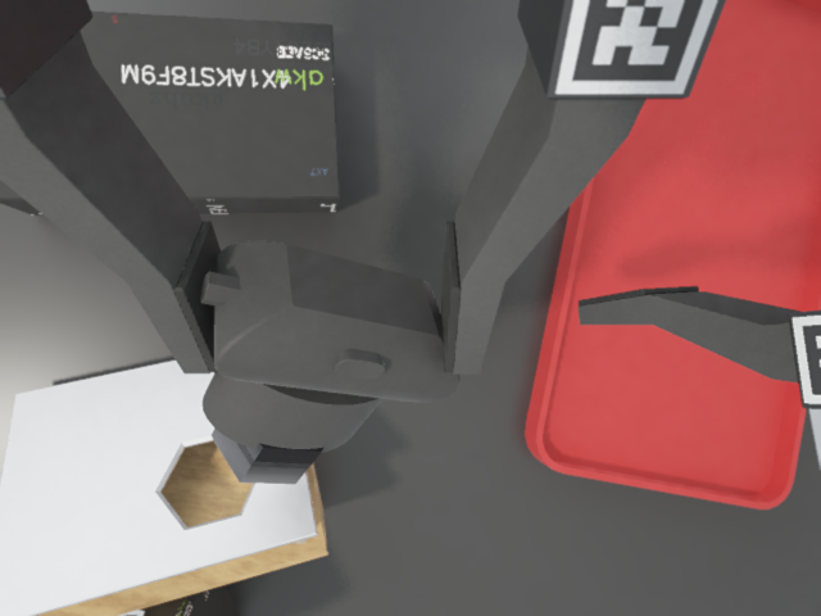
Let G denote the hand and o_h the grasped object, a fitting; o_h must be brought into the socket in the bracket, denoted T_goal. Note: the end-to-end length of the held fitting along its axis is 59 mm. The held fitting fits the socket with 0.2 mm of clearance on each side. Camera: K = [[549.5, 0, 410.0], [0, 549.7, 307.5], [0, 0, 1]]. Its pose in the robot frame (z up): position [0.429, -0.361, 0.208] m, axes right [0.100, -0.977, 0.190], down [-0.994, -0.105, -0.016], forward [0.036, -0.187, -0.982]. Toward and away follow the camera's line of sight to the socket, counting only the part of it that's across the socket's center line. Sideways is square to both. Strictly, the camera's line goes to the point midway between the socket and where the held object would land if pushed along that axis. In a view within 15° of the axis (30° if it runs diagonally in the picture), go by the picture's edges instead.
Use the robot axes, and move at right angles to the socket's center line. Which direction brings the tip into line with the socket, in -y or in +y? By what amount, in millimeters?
+y, 19.1 mm
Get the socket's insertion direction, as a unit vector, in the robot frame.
[-0.59, -0.19, -0.79]
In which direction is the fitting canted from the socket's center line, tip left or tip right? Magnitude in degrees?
left, 28°
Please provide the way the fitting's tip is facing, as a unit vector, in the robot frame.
[-0.67, 0.30, -0.67]
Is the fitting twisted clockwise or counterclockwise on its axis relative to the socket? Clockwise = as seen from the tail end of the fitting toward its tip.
clockwise
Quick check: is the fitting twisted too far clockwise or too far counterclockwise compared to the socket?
clockwise
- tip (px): (264, 441)
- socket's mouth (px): (210, 477)
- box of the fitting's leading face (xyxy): [215, 402, 310, 484]
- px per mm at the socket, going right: 3.8
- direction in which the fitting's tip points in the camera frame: [-0.49, 0.65, 0.58]
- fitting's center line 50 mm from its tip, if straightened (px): (216, 329)
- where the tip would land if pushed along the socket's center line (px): (278, 474)
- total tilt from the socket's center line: 30°
